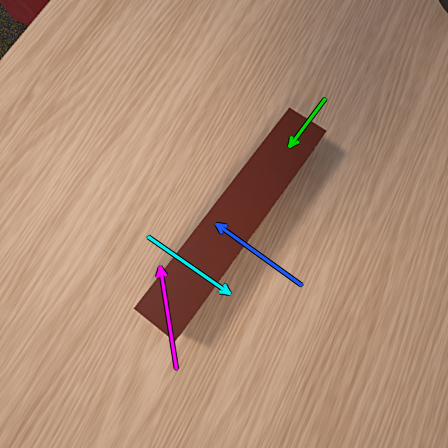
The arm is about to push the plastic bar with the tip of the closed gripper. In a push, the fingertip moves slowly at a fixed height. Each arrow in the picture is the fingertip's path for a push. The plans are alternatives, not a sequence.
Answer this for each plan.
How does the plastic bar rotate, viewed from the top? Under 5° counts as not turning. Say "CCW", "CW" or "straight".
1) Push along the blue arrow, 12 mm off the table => CW
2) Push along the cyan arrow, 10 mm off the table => CCW
